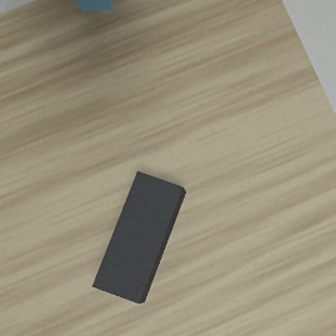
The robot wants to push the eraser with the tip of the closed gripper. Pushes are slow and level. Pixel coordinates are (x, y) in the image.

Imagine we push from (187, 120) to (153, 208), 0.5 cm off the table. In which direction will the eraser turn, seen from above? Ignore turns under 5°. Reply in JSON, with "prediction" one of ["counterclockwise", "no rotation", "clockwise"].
{"prediction": "no rotation"}
